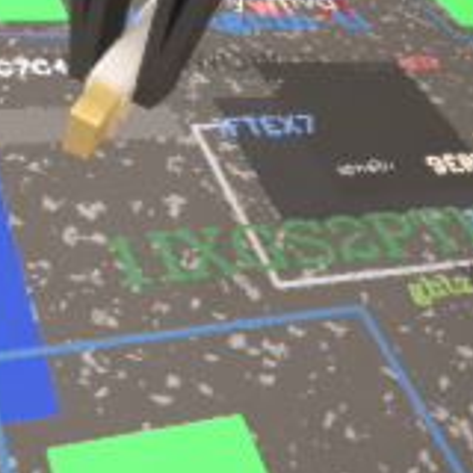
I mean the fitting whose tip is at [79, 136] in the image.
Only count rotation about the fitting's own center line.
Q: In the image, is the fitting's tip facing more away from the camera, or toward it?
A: Toward
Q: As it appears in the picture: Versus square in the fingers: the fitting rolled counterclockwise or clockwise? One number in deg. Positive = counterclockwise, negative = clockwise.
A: -8
